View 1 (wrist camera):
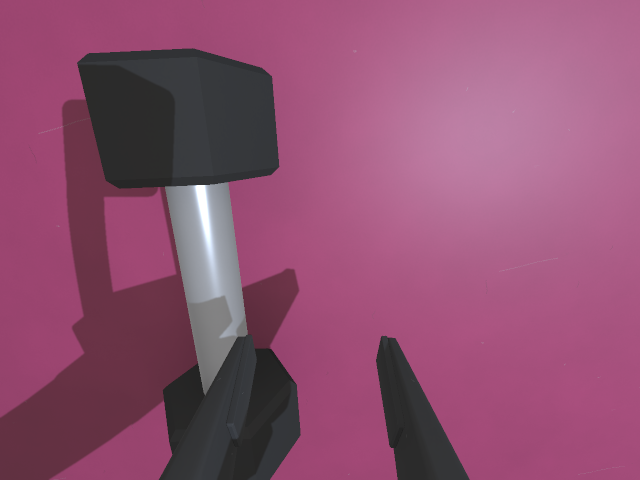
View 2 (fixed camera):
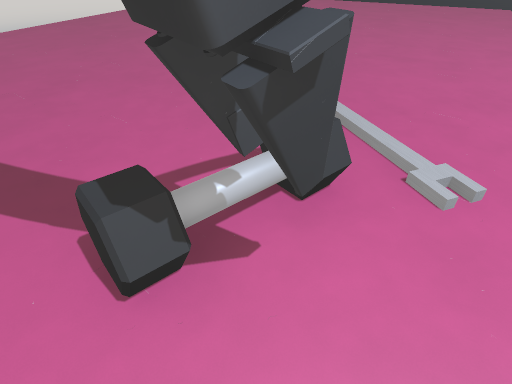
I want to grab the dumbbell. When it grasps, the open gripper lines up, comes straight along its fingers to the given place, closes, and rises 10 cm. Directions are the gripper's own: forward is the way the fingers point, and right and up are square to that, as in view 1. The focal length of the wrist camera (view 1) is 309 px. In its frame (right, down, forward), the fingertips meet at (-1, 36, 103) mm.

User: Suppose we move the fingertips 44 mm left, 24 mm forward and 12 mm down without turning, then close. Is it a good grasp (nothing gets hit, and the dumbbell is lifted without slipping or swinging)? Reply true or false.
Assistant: false

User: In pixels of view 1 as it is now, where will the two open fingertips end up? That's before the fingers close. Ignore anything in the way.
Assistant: (160, 313) and (259, 314)

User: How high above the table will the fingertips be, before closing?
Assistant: 41 mm

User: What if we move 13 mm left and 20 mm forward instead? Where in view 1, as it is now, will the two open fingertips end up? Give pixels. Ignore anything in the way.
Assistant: (230, 301) and (337, 302)

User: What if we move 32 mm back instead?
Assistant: (233, 460) and (397, 460)
